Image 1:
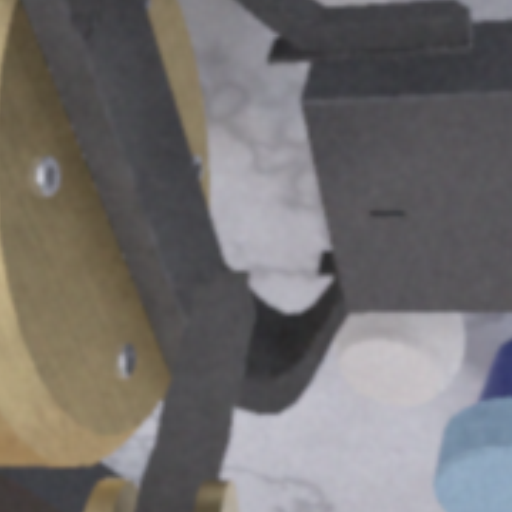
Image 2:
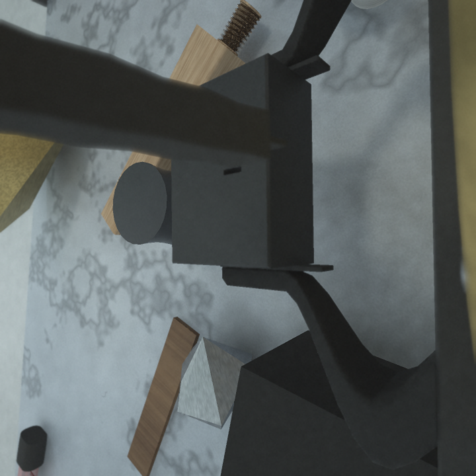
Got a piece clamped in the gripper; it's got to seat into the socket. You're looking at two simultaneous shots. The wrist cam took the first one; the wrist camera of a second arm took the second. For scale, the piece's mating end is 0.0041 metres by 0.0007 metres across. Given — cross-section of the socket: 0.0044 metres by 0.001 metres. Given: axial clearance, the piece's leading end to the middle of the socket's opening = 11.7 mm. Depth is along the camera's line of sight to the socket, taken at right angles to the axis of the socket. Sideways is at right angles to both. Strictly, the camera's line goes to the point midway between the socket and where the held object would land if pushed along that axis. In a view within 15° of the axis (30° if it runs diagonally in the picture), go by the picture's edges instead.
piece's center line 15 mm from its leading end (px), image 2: [177, 124]
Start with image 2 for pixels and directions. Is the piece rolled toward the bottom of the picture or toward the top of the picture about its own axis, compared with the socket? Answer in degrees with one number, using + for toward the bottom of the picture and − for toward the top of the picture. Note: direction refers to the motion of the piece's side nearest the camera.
1.6
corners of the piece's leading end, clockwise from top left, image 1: [216, 271], [249, 270], [250, 274], [217, 275]
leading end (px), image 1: [233, 272]
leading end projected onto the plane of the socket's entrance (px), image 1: [251, 208]
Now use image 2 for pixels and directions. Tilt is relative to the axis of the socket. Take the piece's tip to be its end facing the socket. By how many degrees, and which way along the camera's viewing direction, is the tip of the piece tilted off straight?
1.8° toward the camera
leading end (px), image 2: [274, 146]
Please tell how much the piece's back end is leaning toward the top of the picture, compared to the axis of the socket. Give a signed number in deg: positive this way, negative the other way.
-4.3
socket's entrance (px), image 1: [387, 213]
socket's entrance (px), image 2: [232, 170]
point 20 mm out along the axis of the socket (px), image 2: [139, 149]
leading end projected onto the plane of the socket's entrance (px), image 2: [317, 162]
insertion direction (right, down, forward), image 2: [0.66, 0.00, 0.75]
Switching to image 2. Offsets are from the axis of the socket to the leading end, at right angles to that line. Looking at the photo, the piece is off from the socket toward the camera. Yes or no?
Yes
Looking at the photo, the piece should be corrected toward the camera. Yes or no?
No
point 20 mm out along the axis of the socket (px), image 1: [370, 332]
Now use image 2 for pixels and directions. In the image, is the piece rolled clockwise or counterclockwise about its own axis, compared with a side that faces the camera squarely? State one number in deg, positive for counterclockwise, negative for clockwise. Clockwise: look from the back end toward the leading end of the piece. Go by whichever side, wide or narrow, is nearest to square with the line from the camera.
19.9
